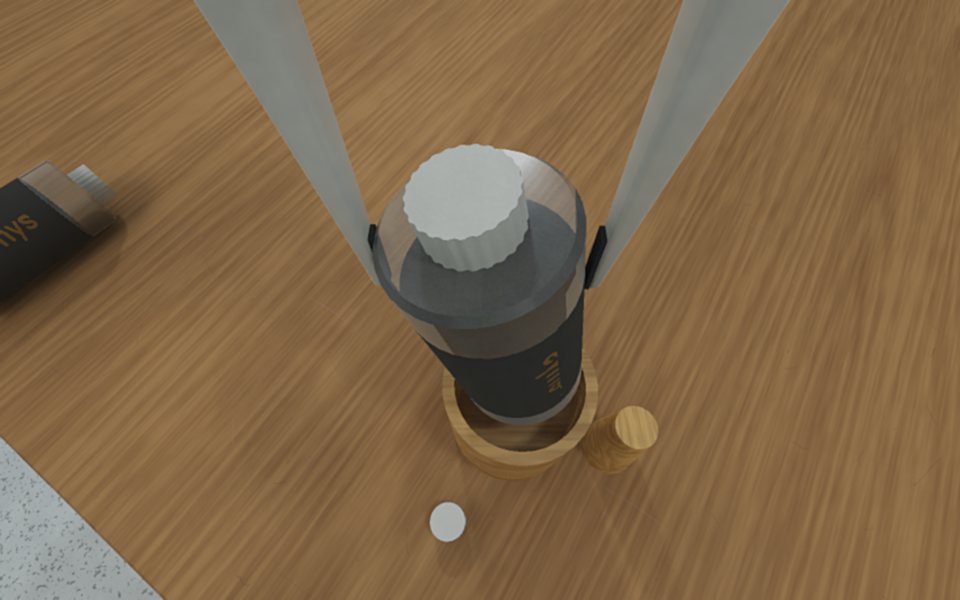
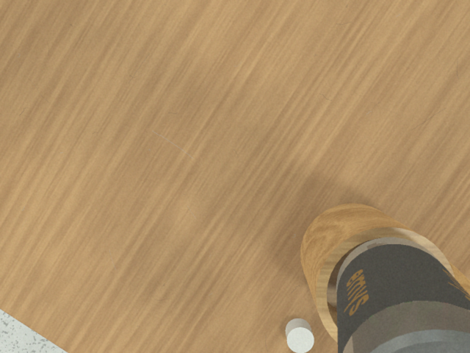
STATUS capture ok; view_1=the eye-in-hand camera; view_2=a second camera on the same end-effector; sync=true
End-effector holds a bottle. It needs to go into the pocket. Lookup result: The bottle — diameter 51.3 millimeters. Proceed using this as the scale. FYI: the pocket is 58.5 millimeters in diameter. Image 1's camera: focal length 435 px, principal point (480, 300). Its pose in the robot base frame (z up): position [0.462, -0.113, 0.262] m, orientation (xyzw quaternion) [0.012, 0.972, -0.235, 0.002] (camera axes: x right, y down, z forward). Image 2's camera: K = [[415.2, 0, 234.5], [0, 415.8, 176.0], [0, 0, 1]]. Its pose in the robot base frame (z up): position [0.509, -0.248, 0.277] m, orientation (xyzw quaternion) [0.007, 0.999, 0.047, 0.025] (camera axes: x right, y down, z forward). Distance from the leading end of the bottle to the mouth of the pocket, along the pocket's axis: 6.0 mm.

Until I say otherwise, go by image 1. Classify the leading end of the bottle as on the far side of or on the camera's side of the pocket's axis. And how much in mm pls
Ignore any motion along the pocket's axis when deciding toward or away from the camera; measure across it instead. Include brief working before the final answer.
Image 1: leading end at (521, 366), pocket at (519, 383)
Image 2: leading end at (391, 288), pocket at (385, 295)
Let g be the gap along the axis, d the offset away from image 1's camera, and s the offset to the right in image 1
s ≈ -1.1 mm
In image 1 it looks 7.1 mm out along the axis: 0.29 g + 0.96 d + 0.01 s = 7.1
In image 2 it looks -1.0 mm out along the axis: 0.45 g - 0.51 d + 0.74 s = -1.0
Solving: g = 5.9 mm, d = 5.6 mm
=> far side, 5.6 mm
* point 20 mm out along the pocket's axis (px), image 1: (523, 368)
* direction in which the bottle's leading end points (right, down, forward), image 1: [0.19, 0.45, 0.87]
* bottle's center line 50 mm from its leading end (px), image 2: (409, 335)
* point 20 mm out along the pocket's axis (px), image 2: (399, 312)
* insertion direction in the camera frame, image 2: [0.05, -0.09, 0.99]
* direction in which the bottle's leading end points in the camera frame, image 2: [0.23, -0.08, 0.97]
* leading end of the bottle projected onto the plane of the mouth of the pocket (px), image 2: (387, 284)
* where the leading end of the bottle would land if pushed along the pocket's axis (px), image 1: (520, 370)
